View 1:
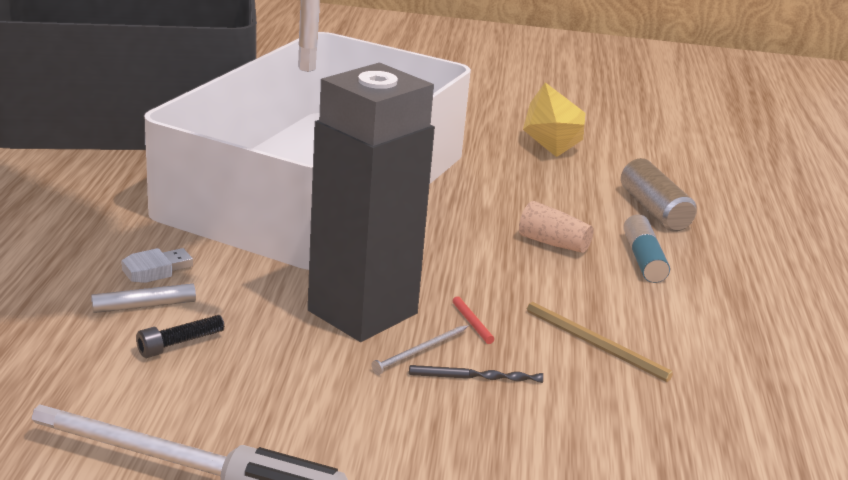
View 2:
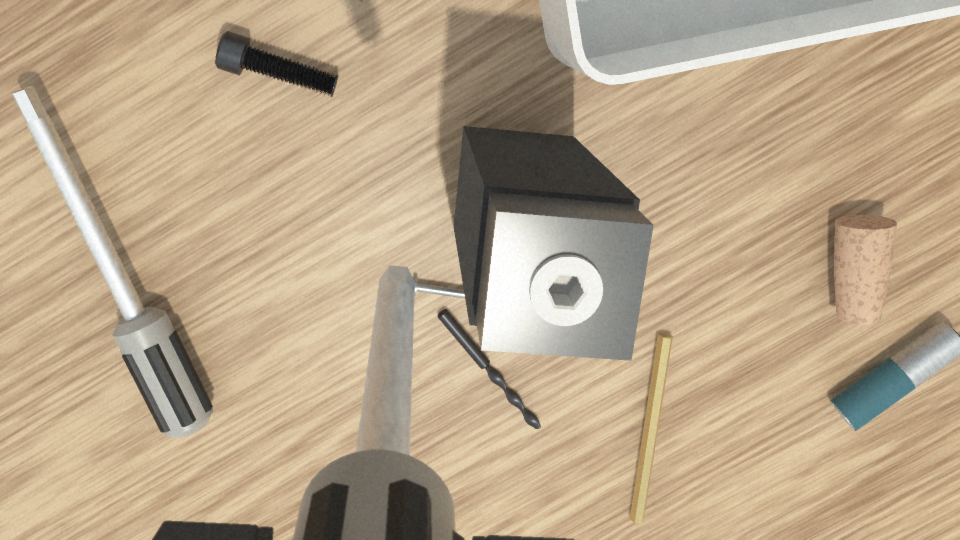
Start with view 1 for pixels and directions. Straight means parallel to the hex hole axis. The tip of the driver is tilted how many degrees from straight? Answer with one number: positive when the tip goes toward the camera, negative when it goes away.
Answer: -1.8°
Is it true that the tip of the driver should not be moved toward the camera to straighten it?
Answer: No
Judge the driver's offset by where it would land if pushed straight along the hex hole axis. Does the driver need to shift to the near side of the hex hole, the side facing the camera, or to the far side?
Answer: far
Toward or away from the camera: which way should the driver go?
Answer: Away from the camera
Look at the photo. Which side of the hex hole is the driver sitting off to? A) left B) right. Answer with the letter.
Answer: A
